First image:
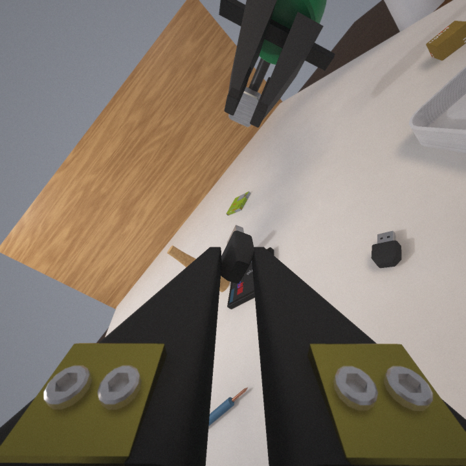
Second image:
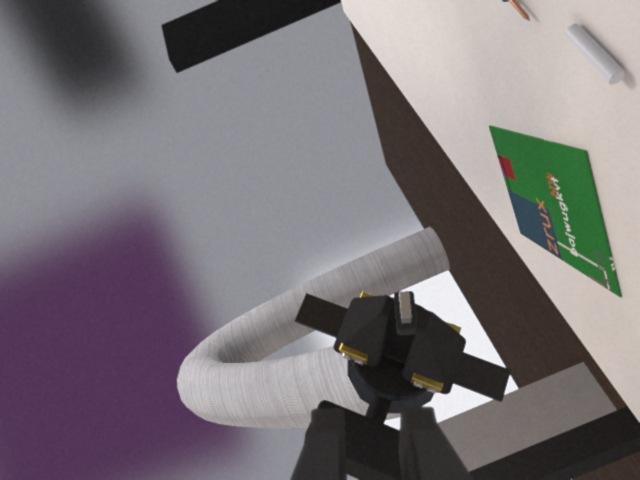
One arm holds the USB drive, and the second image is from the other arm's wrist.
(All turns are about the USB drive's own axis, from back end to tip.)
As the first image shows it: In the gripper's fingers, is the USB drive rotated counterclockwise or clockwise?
Clockwise
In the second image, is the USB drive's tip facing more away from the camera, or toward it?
Toward
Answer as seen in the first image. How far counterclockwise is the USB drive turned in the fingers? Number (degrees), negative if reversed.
-24.3
